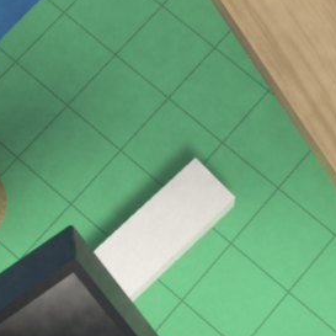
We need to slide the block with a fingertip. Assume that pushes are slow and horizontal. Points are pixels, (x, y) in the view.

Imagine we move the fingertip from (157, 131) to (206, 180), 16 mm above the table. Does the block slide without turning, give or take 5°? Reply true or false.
false
